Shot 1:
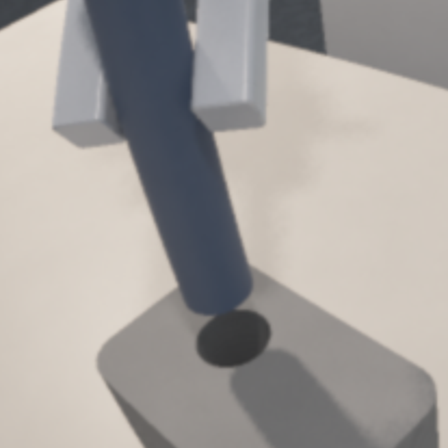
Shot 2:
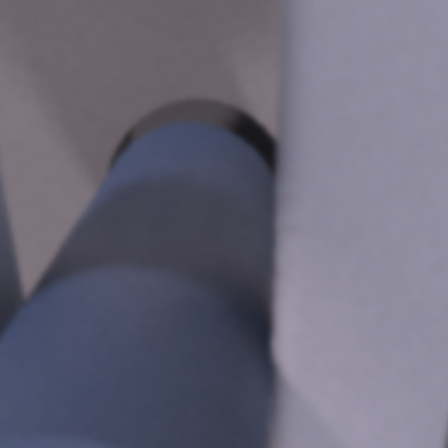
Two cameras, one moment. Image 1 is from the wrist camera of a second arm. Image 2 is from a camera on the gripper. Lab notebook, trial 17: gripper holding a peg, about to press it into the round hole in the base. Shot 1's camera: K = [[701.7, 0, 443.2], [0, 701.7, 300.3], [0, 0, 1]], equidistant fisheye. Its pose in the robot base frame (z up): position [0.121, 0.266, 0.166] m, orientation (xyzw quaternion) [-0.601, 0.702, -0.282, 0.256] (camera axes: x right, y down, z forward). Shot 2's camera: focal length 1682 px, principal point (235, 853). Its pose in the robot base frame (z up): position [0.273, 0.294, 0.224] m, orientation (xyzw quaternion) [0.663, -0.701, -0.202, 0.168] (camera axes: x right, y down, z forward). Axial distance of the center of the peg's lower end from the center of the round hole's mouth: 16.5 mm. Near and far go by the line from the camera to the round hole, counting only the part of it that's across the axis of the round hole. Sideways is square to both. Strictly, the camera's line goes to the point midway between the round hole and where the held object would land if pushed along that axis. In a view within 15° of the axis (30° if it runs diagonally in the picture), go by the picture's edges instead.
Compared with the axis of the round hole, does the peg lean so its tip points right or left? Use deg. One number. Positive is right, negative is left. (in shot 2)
0

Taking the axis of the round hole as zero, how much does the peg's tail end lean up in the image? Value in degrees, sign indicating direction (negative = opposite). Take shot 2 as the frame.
0

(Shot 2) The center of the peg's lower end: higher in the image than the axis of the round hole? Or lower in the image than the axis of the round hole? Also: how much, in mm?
1 mm higher
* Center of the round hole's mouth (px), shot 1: (233, 337)
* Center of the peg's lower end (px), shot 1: (218, 288)
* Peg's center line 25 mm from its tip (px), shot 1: (191, 207)
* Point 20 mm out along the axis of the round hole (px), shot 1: (213, 281)
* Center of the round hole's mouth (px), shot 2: (199, 203)
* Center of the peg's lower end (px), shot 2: (191, 222)
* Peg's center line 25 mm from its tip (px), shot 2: (173, 276)
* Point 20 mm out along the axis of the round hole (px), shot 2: (188, 239)
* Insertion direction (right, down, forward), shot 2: [0.03, -0.51, 0.86]
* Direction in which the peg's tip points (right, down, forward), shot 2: [0.04, -0.51, 0.86]
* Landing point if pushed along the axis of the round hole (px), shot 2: (199, 193)
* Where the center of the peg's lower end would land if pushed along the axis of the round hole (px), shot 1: (233, 334)

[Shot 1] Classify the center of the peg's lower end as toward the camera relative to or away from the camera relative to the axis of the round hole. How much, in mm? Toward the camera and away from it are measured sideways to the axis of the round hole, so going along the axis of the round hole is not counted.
1 mm away

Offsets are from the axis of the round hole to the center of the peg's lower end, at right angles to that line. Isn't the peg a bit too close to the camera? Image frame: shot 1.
No
